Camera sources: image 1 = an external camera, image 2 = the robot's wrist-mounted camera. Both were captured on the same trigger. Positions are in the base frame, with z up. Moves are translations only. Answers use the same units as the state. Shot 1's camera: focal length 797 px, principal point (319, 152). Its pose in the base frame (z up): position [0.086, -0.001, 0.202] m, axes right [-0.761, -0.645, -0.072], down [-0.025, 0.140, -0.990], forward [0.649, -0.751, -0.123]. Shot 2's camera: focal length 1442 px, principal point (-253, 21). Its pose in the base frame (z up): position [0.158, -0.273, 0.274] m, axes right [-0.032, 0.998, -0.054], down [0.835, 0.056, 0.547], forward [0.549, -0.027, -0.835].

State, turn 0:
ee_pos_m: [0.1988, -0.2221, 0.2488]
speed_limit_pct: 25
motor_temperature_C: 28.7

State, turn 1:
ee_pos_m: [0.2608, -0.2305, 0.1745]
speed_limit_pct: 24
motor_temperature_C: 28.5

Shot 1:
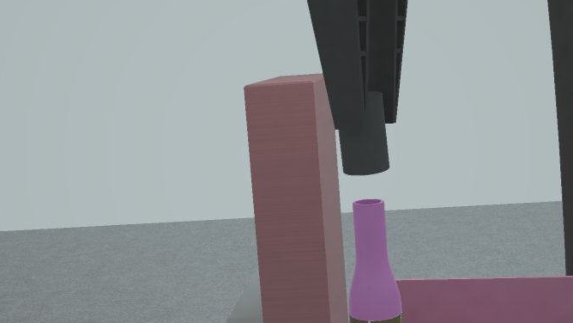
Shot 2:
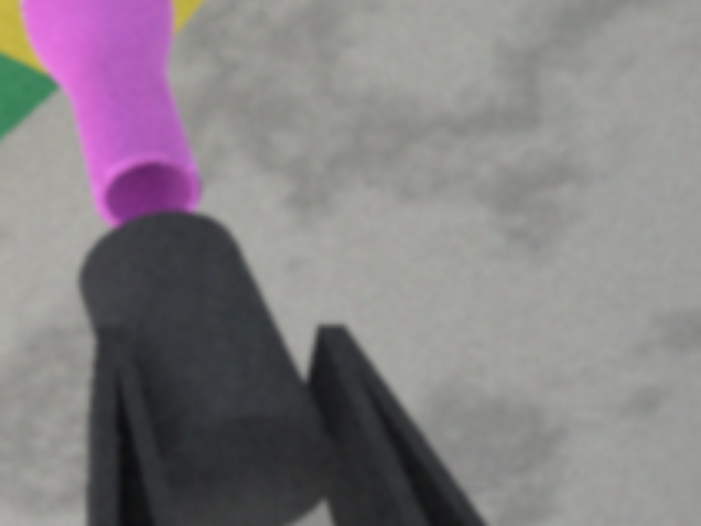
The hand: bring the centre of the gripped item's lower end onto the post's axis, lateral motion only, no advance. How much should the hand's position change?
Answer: [-0.0006, 0.0009, 0.0000]
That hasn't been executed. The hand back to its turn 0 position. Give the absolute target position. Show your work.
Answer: Now at [0.2608, -0.2305, 0.1745]
Move by [-0.0620, 0.0084, 0.0743]
x: 0.2608 - 0.0620 = 0.1988
y: -0.2305 + 0.0084 = -0.2221
z: 0.1745 + 0.0743 = 0.2488
So: [0.1988, -0.2221, 0.2488]
